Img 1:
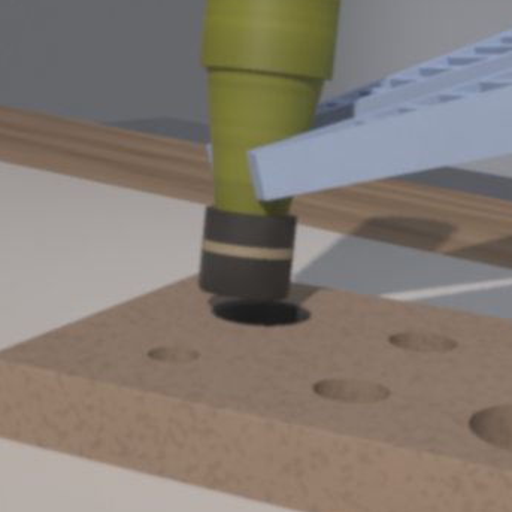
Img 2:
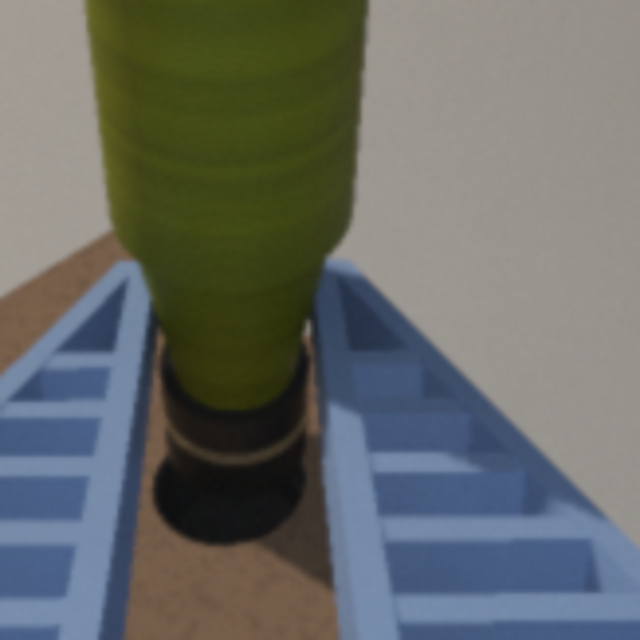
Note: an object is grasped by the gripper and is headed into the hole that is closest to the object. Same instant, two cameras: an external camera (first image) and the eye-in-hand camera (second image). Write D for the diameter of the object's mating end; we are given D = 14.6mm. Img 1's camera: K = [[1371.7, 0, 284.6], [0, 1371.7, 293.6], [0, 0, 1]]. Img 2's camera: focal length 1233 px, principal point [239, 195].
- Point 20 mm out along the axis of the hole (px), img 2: [203, 344]
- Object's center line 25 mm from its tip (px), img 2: [232, 276]
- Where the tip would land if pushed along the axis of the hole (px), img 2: [239, 460]
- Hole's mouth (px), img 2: [228, 482]
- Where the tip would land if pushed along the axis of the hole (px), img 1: [242, 311]
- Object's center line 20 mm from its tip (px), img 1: [256, 166]
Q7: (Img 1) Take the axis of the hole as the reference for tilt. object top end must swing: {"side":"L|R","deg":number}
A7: {"side":"L","deg":3}
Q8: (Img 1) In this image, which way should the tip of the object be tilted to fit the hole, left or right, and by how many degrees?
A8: Right, 3 degrees
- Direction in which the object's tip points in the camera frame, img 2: [0.01, 0.73, 0.68]
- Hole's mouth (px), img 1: [261, 312]
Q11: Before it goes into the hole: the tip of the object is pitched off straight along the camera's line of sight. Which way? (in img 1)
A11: Toward the lens
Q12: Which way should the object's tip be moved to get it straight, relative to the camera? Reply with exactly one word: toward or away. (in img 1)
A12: away
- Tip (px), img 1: [243, 292]
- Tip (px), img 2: [236, 441]
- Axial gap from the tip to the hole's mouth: 3.0 mm
